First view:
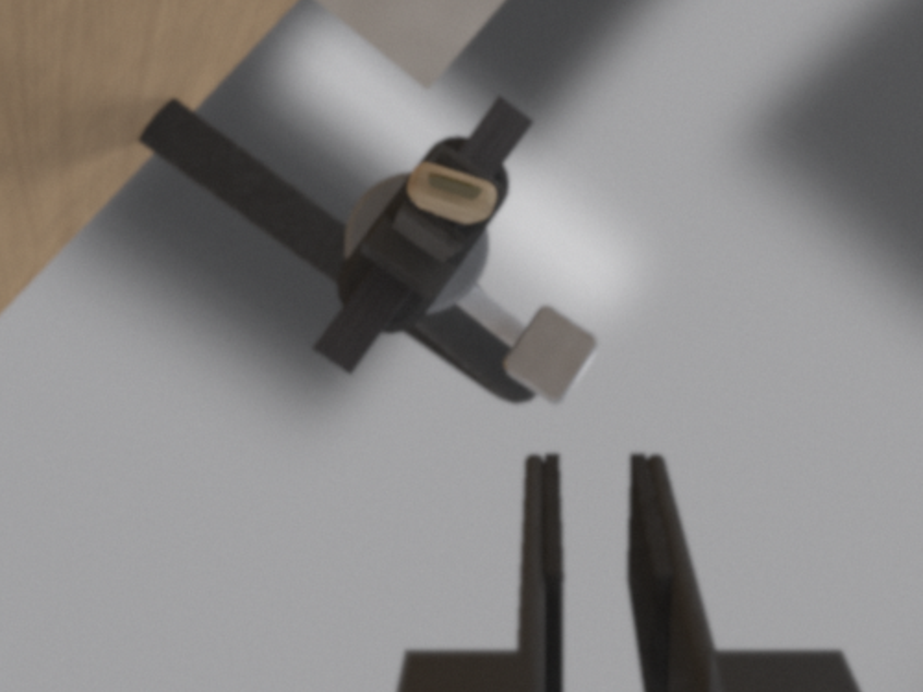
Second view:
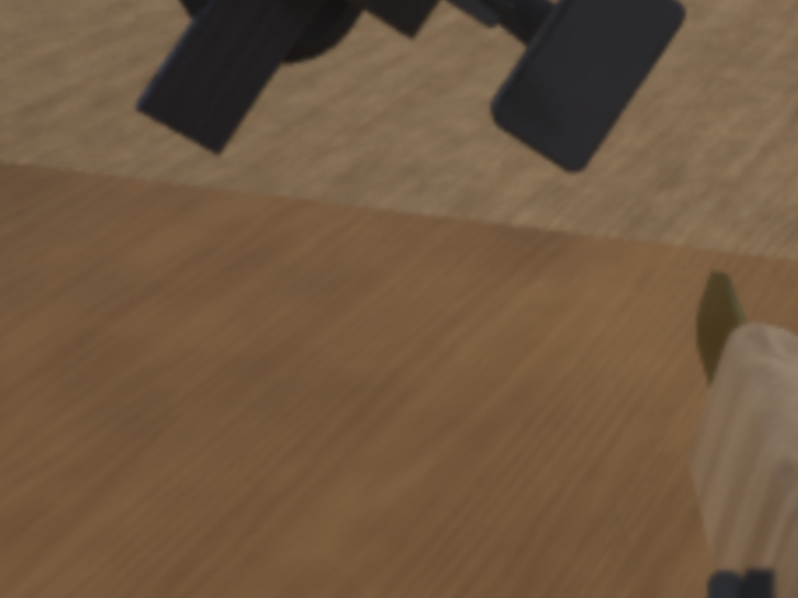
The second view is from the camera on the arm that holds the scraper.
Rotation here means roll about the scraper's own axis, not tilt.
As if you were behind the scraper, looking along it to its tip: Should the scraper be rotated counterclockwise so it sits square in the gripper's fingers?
yes
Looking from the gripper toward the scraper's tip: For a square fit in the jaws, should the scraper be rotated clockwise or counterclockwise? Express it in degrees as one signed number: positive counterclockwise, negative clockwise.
19
